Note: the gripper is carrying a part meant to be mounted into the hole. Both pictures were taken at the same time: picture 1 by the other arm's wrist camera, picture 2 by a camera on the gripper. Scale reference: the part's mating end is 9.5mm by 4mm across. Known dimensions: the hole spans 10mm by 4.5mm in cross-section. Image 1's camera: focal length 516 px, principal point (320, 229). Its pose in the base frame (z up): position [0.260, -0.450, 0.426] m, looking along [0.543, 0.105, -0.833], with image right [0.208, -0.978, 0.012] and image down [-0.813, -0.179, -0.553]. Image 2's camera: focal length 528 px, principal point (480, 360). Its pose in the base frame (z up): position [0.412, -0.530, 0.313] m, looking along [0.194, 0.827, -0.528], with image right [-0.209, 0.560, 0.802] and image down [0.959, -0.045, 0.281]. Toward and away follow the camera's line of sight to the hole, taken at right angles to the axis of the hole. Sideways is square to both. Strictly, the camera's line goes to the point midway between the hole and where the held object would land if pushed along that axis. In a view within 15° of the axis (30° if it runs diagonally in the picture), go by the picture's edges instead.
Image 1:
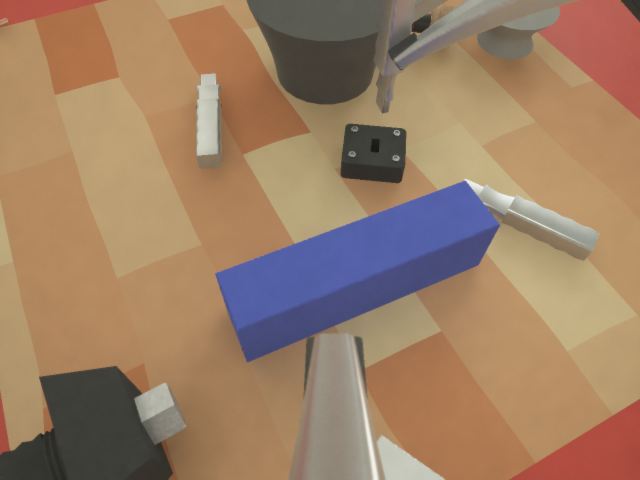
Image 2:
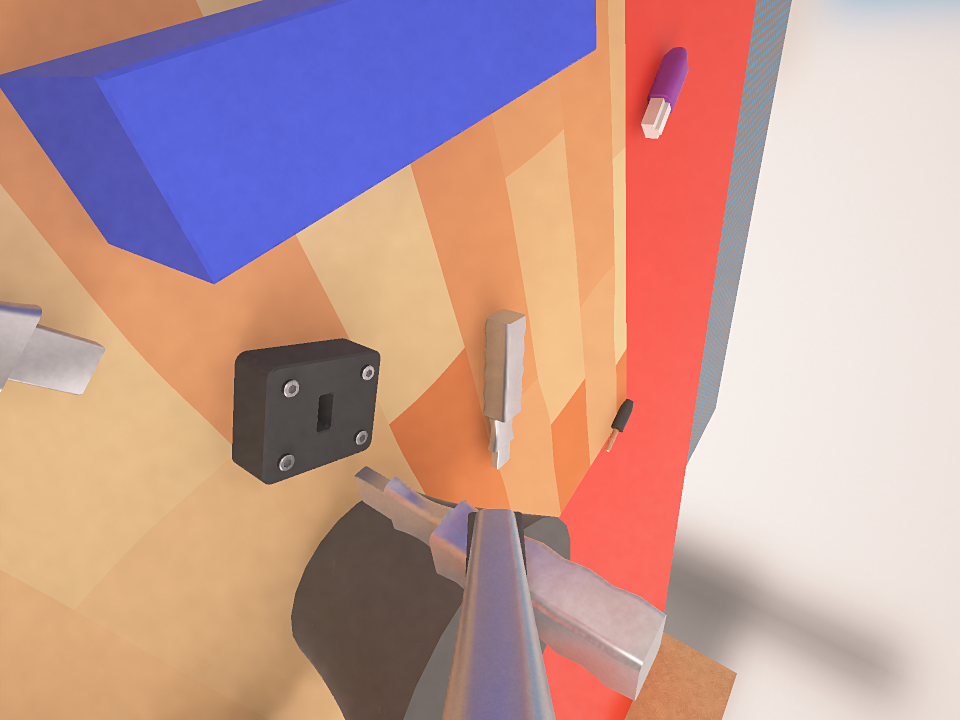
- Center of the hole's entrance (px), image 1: (375, 145)
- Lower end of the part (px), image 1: (382, 107)
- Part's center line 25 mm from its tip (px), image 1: (388, 69)
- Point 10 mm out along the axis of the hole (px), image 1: (377, 132)
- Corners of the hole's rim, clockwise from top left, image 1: (371, 138), (379, 138), (378, 152), (370, 151)
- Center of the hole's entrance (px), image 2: (326, 413)
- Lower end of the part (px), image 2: (364, 483)
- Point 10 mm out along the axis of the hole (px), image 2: (352, 426)
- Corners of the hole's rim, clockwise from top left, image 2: (320, 396), (334, 393), (331, 429), (317, 433)
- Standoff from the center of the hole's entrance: 17 mm
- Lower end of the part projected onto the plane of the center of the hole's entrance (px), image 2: (318, 456)
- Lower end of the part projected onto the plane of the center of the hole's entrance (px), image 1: (378, 129)
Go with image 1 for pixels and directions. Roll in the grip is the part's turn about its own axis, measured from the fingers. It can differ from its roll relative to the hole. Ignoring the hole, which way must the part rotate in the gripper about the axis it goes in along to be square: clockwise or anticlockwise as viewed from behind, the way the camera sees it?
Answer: clockwise
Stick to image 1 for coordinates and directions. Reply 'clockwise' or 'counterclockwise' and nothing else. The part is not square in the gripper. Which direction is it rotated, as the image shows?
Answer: counterclockwise
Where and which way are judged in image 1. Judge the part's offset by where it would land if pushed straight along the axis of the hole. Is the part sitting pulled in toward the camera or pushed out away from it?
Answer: Pushed out away from the camera, 12 mm.
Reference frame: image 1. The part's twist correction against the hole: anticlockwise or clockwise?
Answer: The twist correction is clockwise.
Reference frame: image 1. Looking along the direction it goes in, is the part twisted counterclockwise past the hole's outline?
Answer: Yes.
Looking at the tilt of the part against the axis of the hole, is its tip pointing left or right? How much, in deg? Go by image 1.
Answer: 0 degrees
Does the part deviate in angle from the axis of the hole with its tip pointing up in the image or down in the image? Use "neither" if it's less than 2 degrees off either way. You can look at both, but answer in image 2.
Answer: neither
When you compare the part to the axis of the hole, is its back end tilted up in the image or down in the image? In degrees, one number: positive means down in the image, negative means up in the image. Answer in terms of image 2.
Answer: 1
